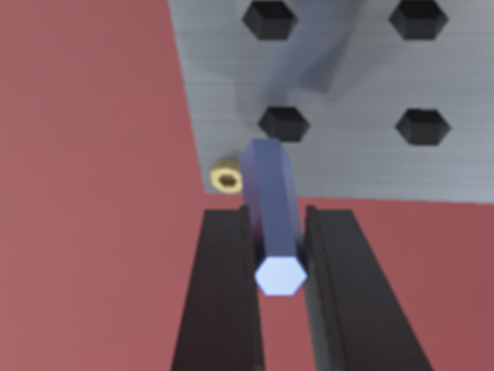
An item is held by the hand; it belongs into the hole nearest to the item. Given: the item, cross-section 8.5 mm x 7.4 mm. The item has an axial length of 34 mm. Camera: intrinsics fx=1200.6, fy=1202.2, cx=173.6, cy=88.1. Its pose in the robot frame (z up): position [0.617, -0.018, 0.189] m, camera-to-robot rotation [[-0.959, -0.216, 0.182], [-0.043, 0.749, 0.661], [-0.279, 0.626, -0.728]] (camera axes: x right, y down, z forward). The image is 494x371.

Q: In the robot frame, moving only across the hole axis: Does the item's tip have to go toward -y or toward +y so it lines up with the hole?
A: -y
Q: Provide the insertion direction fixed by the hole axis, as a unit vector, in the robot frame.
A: [0.07, 0.01, -1.00]
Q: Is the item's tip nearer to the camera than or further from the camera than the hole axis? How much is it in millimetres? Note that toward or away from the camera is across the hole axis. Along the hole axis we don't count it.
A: Further, 2.0 mm
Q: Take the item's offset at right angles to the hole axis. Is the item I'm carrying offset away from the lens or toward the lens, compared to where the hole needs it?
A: It's offset away from the lens.
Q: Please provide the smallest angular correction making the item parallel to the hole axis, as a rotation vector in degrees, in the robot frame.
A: [-14, 11, -1]
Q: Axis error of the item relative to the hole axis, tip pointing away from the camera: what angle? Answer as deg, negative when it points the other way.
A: +15
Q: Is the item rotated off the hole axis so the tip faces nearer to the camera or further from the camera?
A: Further
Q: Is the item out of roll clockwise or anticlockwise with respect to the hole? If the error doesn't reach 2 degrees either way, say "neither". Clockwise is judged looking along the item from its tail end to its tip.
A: Clockwise
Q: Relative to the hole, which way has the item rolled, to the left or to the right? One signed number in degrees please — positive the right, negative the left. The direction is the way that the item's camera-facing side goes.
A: +8
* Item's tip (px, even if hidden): (264, 156)
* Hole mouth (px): (283, 124)
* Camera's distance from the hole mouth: 20.5 cm
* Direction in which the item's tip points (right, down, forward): [0.00, -0.45, 0.89]
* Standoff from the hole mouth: 6.6 mm
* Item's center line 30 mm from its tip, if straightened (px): (232, 292)
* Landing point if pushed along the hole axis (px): (270, 130)
